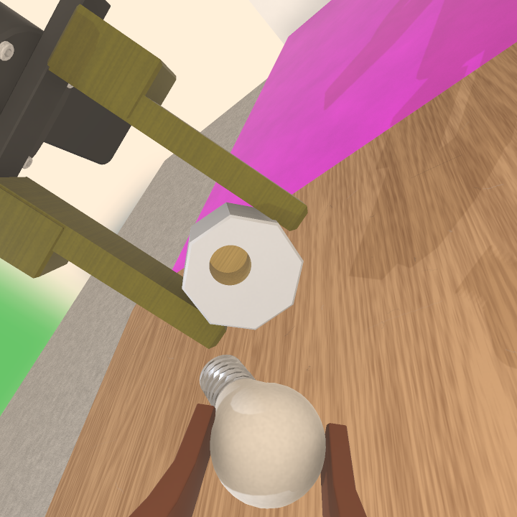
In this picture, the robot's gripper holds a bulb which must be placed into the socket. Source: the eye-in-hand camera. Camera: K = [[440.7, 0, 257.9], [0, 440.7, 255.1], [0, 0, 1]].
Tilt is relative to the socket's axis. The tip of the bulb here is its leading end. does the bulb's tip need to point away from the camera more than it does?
yes

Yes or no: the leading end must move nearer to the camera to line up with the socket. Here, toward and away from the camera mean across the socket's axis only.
Yes

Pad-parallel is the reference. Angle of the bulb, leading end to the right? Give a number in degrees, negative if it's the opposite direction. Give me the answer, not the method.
-32

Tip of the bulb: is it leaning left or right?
Left.

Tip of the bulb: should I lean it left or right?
Right.

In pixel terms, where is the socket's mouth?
(230, 265)

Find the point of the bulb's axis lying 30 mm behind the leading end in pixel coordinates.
(277, 455)

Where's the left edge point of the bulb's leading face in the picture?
(199, 382)

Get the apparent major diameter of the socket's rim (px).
42 px

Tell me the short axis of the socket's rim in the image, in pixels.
40 px

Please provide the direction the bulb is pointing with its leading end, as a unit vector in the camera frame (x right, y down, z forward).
[-0.43, -0.29, 0.85]

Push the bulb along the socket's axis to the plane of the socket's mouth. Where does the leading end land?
(217, 326)
